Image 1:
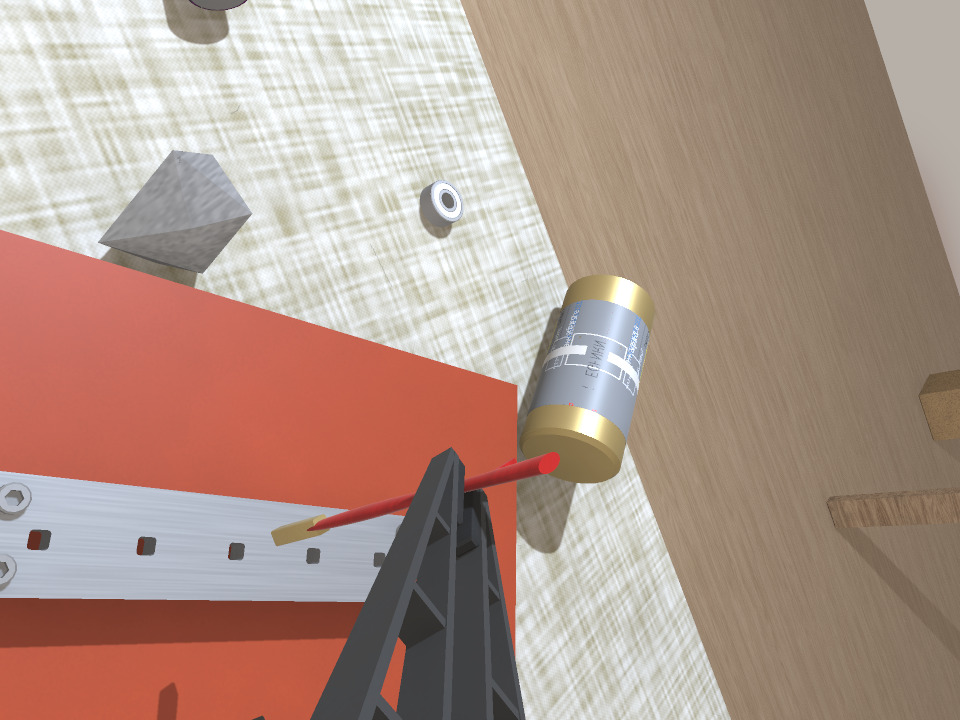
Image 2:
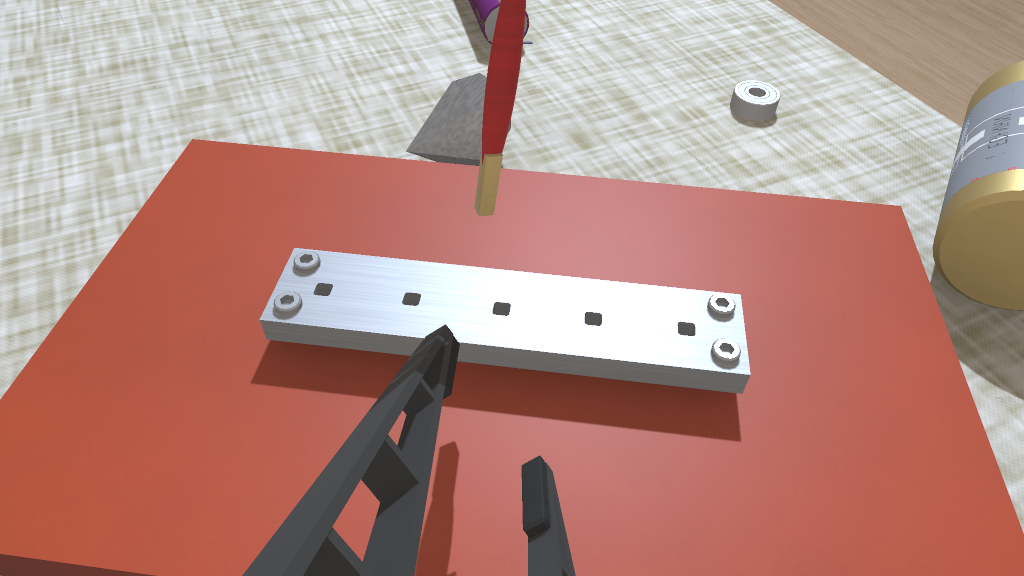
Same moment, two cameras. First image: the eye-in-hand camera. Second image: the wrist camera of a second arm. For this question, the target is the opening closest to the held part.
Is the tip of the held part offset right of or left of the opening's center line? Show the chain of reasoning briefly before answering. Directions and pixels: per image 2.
Tip at (483, 211), opening at (501, 308)
Gap along the axis ≈ 29.3 mm
Pushed straight in, it lands at (484, 299)
Its miss has a component of 16.7 px left
Scale that way ≈ 3.98 px/mm
Offset = 16.7 / 3.98 = 4.2 mm
Answer: left

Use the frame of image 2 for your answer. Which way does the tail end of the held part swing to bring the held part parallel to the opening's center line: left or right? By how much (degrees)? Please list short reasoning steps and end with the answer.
Tip at (483, 211)
30 mm back along its center line: (501, 84)
If it were straight, that would be at (482, 92)
The difference has a component of 19.1 px right
At about 5.14 px/mm, that's 19.1 / 5.14 = 3.7 mm
Its tail end leans asin(3.7 / 30) = 7° that way, so its tip points left
Answer: left, 7 deg

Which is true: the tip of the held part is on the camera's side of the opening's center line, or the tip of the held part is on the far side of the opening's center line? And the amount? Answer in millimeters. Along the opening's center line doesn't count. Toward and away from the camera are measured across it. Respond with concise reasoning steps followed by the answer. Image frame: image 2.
Image 2: tip at (483, 211), opening at (501, 308)
Image 1: tip at (279, 536), opening at (236, 551)
Let g be the gap along the axis, d the offset away from image 2's camera, and s the offset to the right in image 2
s ≈ -4.2 mm
In image 2 it looks 21.7 mm out along the axis: 0.66 g + 0.75 d + 0.01 s = 21.7
In image 1 it looks -2.9 mm across the axis (down is positive): -1.0 d - 0.05 s = -2.9
Solving: g = 29.4 mm, d = 3.1 mm
Answer: far side, 3.1 mm

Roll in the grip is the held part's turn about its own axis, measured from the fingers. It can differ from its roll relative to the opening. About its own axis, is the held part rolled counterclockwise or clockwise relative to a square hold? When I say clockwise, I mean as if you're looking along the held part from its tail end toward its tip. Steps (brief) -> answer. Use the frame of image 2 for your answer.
Across its tip, its midline runs from (476, 211) to (491, 210)
Square in the fingers, that would run from (477, 213) to (490, 208)
So it's rolled about 21° clockwise
Answer: clockwise

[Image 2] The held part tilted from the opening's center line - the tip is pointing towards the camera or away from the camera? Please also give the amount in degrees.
towards, 7 deg

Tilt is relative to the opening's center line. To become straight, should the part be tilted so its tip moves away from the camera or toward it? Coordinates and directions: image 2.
It should be tilted so its tip moves away from the camera.

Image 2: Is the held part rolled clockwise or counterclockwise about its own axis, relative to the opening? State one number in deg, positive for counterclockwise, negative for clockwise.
28

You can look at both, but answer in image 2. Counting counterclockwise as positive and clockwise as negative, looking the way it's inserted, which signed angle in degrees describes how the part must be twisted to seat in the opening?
-28°
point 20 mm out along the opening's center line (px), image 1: (275, 549)
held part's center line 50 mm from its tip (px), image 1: (440, 492)
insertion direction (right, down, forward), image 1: [-0.70, 0.20, 0.69]
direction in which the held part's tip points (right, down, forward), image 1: [-0.77, 0.30, 0.57]
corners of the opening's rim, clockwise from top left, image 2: (494, 301), (511, 303), (509, 316), (491, 314)
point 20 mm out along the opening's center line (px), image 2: (502, 251)
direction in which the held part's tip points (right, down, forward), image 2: [-0.14, 0.76, 0.64]
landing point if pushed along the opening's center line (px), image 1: (220, 540)
